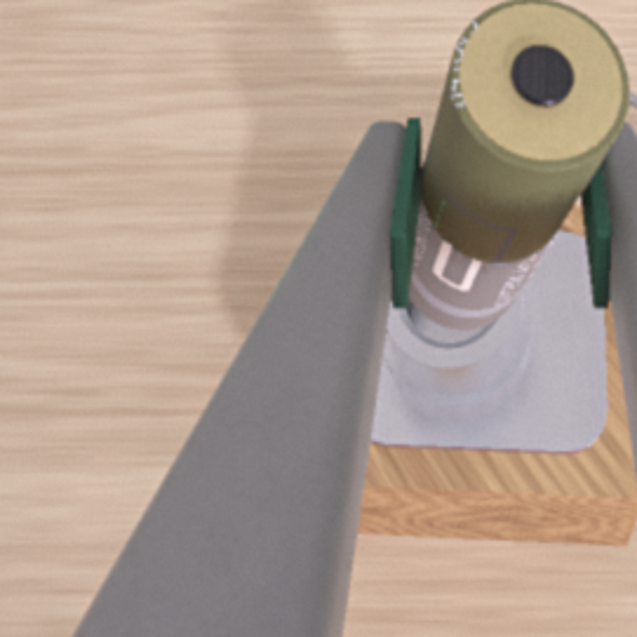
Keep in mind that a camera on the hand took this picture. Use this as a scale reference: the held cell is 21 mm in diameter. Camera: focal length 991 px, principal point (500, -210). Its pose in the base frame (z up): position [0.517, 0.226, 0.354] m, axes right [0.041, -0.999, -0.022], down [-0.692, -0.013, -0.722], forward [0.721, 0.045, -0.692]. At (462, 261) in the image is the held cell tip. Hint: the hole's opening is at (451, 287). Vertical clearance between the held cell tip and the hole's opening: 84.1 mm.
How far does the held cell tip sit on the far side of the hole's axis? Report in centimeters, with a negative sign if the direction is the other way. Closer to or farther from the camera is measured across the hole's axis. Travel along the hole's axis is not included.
-2.66
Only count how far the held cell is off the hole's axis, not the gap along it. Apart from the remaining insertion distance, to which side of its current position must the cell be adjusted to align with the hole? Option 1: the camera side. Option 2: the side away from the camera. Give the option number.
2
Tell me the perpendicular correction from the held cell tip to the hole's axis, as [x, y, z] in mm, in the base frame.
[25.3, 8.6, 0.0]
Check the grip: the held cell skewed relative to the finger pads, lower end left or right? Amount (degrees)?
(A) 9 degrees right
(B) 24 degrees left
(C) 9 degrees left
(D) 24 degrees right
C
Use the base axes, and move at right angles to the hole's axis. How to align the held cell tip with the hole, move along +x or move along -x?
+x
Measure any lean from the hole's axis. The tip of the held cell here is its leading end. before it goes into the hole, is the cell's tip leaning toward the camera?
no
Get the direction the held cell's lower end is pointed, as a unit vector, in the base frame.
[0.08, 0.18, -0.98]
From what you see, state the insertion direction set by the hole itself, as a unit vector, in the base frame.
[0.00, 0.00, -1.00]
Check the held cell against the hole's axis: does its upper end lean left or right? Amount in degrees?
Right, 9 degrees
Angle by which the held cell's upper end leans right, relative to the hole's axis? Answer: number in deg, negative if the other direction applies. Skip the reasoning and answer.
9
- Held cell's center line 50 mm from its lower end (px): (512, 145)
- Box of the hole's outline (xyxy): [403, 239, 498, 340]
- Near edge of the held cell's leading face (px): (471, 330)
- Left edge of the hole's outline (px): (403, 297)
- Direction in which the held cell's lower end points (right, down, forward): [-0.16, 0.65, 0.74]
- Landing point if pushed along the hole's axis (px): (480, 407)
